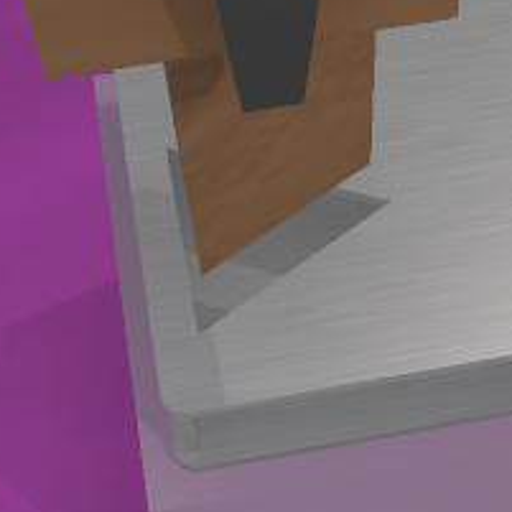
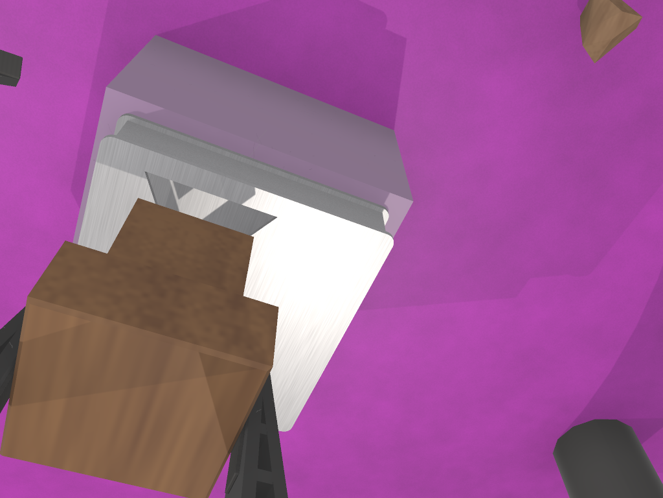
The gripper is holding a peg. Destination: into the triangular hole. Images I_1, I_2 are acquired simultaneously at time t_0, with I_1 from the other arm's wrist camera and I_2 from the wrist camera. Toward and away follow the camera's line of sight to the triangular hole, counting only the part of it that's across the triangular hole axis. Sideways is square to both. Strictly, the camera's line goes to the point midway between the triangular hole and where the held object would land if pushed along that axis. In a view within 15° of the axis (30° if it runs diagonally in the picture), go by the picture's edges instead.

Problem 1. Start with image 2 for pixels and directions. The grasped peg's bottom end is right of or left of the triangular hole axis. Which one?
Left
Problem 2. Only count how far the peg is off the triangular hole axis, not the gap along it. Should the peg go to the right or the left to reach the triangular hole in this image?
The right
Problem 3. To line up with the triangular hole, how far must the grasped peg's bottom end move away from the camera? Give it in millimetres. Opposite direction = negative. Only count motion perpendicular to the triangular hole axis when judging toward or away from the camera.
0
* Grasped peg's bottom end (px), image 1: (248, 185)
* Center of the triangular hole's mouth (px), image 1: (252, 223)
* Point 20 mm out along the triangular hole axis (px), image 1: (245, 151)
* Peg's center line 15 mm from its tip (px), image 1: (242, 126)
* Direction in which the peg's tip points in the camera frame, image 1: [0.02, 0.54, 0.84]
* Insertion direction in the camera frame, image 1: [0.02, 0.55, 0.84]
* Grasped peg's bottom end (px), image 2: (188, 243)
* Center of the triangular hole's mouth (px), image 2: (201, 226)
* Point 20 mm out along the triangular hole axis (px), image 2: (192, 256)
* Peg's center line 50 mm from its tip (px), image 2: (155, 338)
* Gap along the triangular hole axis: 14 mm
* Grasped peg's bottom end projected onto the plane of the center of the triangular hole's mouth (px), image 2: (195, 223)
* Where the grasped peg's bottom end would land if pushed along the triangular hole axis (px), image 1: (253, 233)
